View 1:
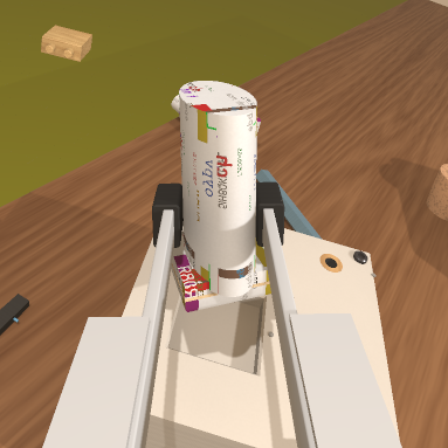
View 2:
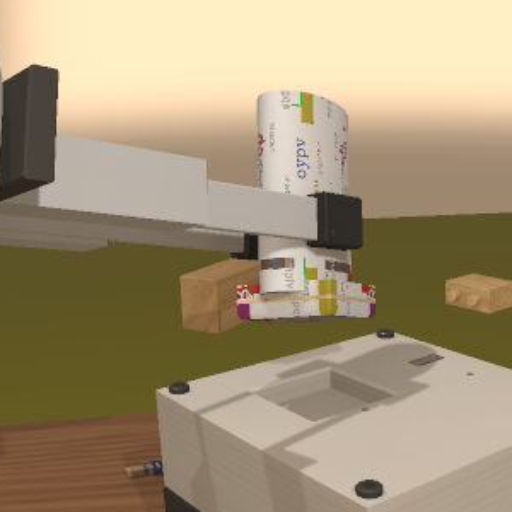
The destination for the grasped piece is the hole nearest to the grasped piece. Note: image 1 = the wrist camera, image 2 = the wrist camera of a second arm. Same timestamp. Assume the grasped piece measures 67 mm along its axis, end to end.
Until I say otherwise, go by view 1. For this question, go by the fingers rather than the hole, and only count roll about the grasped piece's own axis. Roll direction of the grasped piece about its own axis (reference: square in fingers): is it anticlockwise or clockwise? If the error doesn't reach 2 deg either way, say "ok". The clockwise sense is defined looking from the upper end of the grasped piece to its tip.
Anticlockwise
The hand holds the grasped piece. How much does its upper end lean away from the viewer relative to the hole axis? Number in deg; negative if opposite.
9.6
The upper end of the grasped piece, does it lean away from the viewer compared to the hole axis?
Yes
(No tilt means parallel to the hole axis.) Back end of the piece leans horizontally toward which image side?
Left
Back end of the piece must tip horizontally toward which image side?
Right
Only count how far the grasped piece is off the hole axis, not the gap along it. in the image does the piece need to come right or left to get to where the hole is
right
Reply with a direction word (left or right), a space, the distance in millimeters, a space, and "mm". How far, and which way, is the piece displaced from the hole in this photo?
left 5.7 mm
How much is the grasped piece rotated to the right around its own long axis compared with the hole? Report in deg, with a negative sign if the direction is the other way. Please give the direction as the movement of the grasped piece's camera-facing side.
25.0
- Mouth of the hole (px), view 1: (219, 319)
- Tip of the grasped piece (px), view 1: (218, 275)
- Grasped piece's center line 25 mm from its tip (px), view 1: (217, 212)
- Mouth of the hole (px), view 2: (322, 391)
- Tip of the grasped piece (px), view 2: (308, 319)
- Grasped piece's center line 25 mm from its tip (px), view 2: (306, 238)
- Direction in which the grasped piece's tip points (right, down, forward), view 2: [0.03, 1.00, -0.08]
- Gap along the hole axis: 22.3 mm
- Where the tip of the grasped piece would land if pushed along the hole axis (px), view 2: (309, 387)
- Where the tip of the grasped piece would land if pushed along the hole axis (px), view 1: (204, 316)
